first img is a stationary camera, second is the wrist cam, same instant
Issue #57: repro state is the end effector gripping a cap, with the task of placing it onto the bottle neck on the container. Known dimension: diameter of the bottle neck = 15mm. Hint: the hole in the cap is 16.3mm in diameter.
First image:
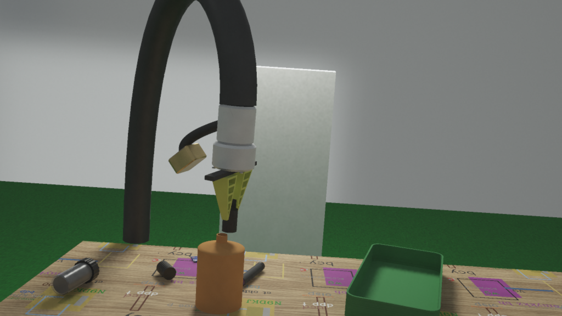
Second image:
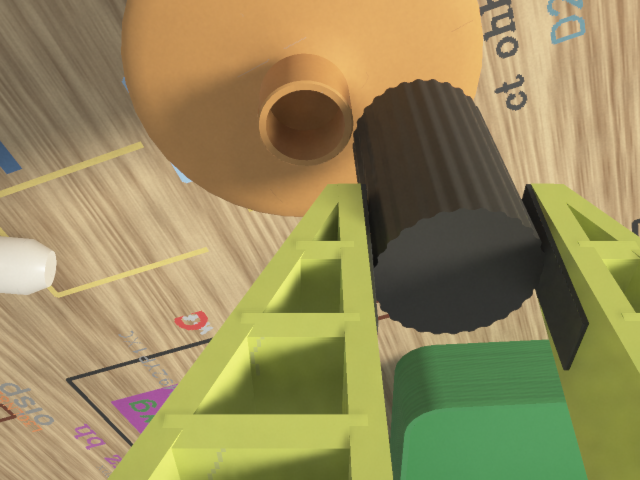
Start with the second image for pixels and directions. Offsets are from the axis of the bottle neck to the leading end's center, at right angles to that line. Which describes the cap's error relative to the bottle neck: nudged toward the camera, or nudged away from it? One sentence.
It's nudged away from the camera.
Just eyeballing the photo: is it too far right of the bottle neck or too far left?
It's too far right.
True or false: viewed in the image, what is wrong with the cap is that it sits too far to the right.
True
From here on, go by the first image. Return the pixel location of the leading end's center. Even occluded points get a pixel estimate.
(229, 230)
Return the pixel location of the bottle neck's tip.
(222, 234)
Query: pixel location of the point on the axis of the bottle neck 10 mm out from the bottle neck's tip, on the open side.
(222, 227)
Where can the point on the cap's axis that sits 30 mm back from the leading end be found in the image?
(230, 209)
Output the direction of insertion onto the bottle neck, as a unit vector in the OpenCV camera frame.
[-0.07, 0.99, 0.14]
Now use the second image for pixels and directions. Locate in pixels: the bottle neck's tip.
(305, 126)
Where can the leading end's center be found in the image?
(417, 139)
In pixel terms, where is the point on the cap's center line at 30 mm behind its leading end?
(455, 269)
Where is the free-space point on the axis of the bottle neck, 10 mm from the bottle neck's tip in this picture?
(306, 160)
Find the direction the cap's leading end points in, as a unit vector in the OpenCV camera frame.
[-0.03, -0.64, 0.77]
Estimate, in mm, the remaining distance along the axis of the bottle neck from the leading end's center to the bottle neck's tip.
1 mm
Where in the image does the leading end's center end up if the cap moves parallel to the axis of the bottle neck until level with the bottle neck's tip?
(416, 135)
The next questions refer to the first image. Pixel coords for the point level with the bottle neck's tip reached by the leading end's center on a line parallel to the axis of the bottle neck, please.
(229, 231)
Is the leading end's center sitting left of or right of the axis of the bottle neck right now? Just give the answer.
right
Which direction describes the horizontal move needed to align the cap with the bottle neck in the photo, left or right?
Left
